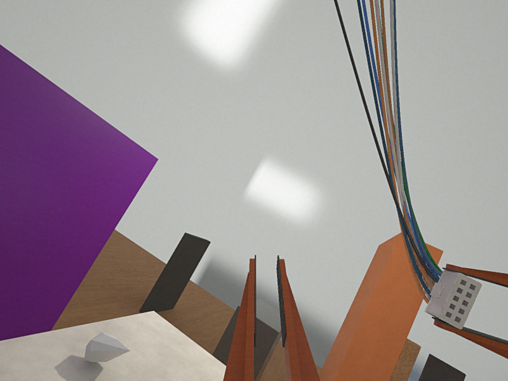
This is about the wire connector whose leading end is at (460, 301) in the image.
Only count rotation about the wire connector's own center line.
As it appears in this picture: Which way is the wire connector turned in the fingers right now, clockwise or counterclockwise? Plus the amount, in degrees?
Clockwise, 12 degrees
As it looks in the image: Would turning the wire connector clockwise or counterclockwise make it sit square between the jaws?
Counterclockwise
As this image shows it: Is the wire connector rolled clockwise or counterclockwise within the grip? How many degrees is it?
Clockwise, 12 degrees
